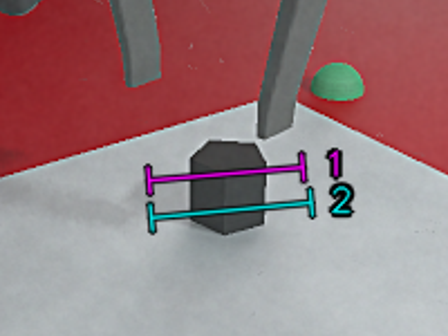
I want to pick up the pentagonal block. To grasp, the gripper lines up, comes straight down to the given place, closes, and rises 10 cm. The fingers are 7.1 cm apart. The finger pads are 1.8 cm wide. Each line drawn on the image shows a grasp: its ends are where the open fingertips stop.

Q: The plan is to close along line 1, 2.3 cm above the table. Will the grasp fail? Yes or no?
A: No
